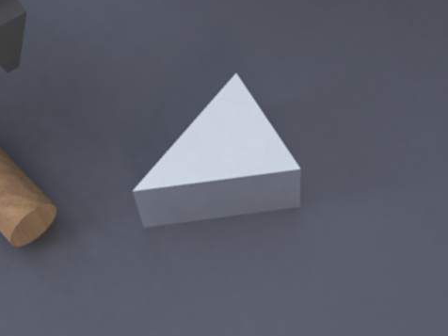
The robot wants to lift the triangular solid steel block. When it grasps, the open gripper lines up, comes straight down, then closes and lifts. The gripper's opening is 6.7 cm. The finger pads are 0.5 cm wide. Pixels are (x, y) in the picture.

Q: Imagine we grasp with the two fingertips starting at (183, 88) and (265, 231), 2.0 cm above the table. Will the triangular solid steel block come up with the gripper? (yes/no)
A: yes
